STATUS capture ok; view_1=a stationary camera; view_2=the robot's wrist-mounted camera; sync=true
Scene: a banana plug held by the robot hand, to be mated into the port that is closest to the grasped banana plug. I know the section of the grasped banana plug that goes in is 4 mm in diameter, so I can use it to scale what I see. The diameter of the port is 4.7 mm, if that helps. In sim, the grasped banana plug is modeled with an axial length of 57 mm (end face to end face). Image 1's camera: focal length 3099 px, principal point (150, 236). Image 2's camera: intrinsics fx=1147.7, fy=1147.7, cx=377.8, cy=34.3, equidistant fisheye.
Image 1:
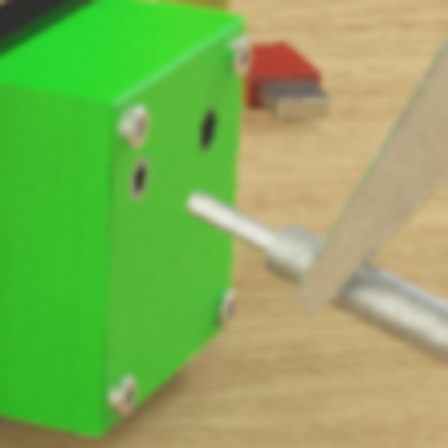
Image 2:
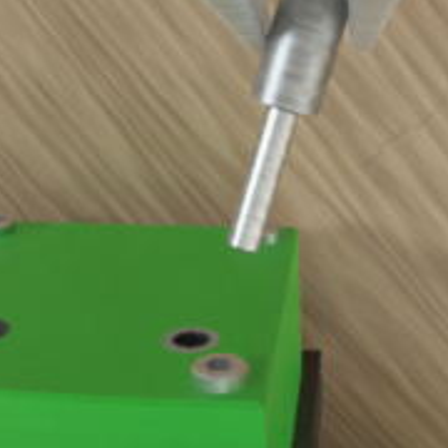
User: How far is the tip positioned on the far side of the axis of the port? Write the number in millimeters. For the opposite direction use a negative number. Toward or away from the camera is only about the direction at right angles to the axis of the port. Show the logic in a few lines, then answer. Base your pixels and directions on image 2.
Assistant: Image 2: tip at (242, 249), port at (191, 339)
Image 1: tip at (194, 202), port at (139, 178)
Let g be the gap along the axis, d the offset away from image 2's camera, and s the offset to the right in image 2
s ≈ 6.7 mm
In image 2 it looks 10.4 mm out along the axis: 0.9 g + 0.44 d - 0.01 s = 10.4
In image 1 it looks 2.0 mm across the axis (down is positive): 0.86 d + 0.51 s = 2.0
Solving: g = 12.4 mm, d = -1.6 mm
Final answer: -1.6

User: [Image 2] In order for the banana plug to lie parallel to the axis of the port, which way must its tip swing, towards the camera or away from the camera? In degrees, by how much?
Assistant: 6° away
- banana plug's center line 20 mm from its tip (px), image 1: (292, 254)
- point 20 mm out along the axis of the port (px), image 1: (256, 201)
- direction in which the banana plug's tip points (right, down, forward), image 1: [-0.74, -0.39, 0.55]
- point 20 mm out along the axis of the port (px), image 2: (182, 186)
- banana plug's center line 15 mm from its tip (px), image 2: (277, 129)
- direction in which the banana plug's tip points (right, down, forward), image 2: [-0.29, 0.96, 0.04]
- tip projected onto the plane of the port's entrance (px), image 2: (246, 343)
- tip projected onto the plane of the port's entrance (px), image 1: (121, 188)
